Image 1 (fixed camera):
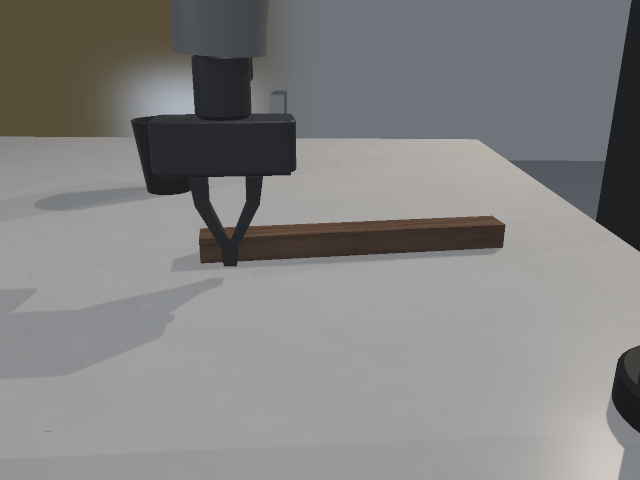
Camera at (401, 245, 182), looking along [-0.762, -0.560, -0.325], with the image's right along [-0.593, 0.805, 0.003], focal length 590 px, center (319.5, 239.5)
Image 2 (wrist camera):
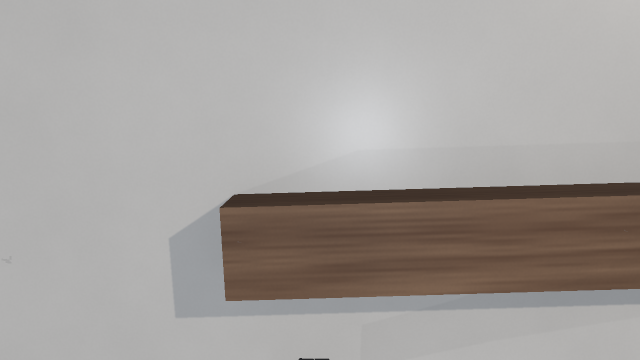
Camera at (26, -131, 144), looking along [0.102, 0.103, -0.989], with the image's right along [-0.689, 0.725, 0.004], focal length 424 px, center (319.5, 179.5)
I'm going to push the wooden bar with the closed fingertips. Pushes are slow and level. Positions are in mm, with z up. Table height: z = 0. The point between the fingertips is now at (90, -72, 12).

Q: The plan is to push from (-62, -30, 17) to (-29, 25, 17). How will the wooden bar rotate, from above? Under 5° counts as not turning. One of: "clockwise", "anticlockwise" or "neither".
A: clockwise
